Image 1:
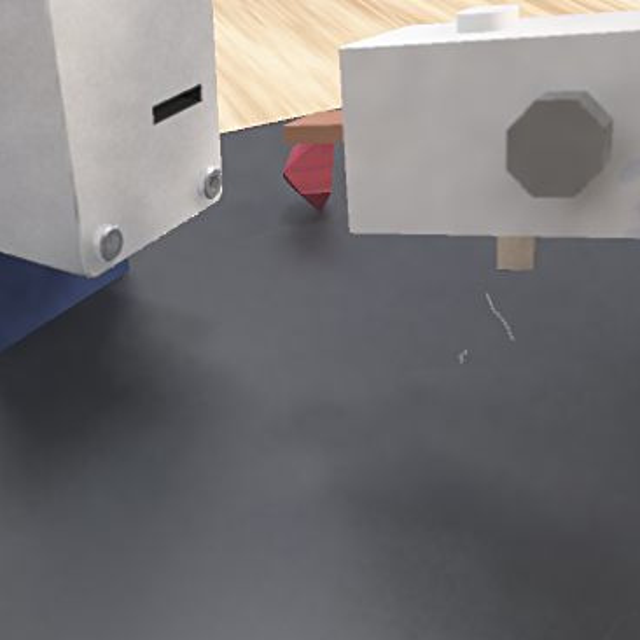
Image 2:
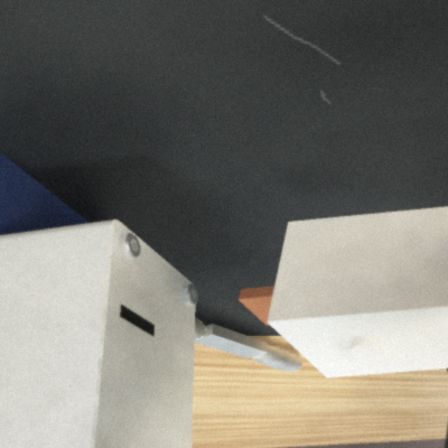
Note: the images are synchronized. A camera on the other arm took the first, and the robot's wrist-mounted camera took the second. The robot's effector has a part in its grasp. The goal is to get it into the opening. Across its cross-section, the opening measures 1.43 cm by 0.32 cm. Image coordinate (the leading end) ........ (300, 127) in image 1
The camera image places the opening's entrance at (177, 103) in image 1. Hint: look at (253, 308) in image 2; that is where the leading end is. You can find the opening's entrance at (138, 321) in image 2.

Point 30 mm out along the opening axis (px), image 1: (329, 133)
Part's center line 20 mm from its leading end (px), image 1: (420, 123)
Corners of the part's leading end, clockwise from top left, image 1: (282, 126), (315, 111), (316, 128), (284, 143)
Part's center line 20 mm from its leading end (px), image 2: (334, 301)
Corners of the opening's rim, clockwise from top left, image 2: (120, 303), (154, 325), (154, 337), (119, 316)
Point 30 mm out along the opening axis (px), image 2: (271, 299)
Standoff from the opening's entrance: 25 mm
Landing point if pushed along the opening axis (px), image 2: (141, 326)
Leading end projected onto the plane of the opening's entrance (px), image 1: (172, 101)
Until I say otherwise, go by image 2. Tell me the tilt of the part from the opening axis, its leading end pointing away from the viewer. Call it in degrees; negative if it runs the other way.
11.3
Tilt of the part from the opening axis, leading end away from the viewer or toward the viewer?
Away
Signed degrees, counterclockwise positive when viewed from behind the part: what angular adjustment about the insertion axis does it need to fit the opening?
+7.8
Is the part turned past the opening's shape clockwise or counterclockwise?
clockwise
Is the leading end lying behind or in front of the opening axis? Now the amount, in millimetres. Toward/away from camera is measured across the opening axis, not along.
1 mm behind
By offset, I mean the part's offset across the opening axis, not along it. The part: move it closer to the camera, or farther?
Closer
